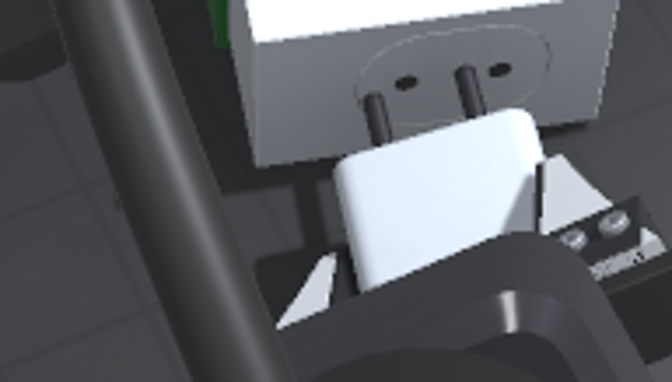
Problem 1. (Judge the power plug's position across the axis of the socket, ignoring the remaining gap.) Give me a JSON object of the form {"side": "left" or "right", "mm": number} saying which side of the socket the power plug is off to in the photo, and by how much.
{"side": "left", "mm": 7.2}

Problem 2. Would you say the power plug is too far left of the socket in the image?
Yes

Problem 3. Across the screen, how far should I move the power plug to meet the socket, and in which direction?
7.2 mm to the right

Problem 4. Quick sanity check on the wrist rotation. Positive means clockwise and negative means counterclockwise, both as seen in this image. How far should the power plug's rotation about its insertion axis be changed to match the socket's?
14.8°

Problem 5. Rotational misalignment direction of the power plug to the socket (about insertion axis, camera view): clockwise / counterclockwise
counterclockwise

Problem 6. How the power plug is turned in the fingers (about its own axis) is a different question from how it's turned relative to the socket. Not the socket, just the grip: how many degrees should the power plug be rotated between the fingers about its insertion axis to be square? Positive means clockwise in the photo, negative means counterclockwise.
-14.1°

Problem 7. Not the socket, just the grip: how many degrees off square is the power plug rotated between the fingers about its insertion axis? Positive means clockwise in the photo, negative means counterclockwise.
14.1°

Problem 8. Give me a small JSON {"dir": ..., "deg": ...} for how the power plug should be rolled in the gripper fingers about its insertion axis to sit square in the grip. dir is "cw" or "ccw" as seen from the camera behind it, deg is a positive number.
{"dir": "ccw", "deg": 14.1}
